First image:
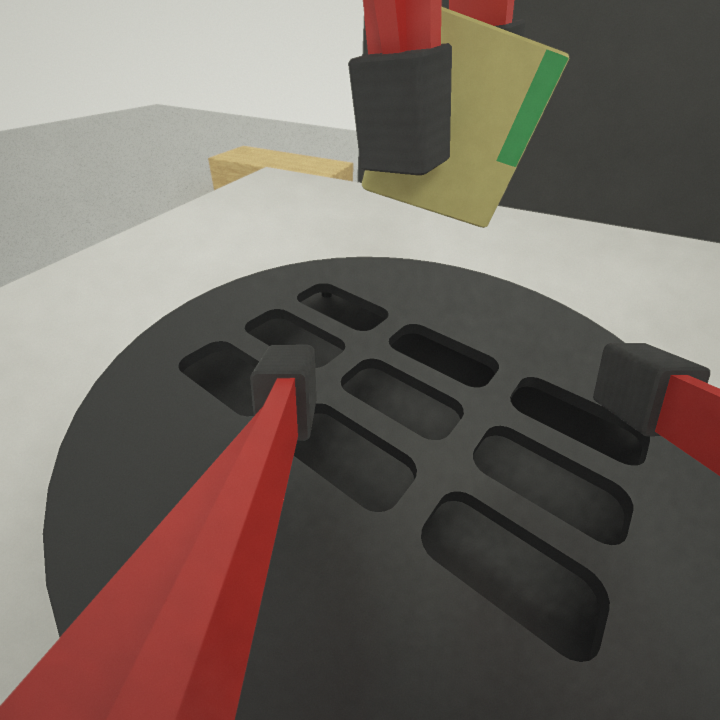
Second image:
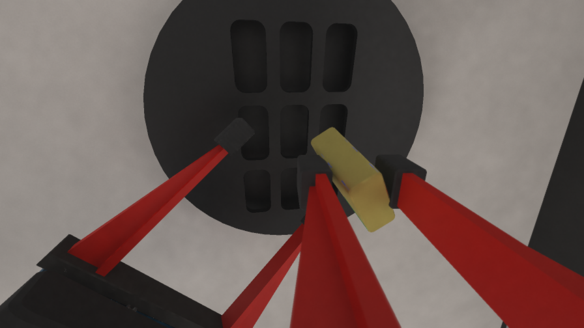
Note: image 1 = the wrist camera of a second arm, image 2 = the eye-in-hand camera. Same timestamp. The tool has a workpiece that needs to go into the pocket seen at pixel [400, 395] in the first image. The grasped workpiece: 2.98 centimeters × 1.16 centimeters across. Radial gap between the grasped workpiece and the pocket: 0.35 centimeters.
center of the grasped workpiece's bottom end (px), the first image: (424, 202)
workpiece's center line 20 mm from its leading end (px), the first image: (461, 102)
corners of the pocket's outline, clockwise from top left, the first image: (333, 383), (369, 354), (470, 406), (439, 447)
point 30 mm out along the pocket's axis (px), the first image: (414, 310)
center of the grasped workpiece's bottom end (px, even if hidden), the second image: (333, 156)
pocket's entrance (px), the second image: (294, 133)
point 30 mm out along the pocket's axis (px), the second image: (303, 150)
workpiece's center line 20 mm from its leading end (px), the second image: (356, 184)
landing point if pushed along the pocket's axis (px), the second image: (307, 123)
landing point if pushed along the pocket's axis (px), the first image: (398, 371)
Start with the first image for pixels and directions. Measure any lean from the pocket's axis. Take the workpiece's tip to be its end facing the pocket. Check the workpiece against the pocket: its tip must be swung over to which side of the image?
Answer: Right
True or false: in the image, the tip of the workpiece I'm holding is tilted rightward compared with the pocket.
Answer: False
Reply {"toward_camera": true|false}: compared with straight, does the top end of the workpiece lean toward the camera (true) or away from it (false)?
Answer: {"toward_camera": false}
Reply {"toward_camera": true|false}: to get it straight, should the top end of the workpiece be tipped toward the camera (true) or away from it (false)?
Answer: {"toward_camera": true}
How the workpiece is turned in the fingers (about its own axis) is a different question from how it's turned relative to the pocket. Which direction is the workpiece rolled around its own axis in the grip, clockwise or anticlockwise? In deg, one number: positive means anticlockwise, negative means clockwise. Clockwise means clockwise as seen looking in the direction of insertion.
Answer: 29
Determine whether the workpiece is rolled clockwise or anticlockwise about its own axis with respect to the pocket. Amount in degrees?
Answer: 31 degrees anticlockwise
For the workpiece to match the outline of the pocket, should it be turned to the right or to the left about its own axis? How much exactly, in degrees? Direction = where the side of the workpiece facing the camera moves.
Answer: 31 degrees left
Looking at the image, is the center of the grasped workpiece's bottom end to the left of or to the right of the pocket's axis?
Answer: left
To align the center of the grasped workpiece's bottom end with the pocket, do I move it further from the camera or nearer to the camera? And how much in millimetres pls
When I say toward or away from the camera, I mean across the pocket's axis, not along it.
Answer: 11 mm nearer
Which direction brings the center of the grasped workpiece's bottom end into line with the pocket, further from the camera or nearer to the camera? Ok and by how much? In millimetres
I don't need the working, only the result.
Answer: 11 mm nearer
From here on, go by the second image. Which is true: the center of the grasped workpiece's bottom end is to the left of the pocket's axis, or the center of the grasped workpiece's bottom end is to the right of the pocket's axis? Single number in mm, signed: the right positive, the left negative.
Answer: 9
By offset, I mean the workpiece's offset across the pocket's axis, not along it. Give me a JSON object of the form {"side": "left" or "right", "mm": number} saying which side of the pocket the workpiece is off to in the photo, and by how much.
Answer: {"side": "right", "mm": 9}
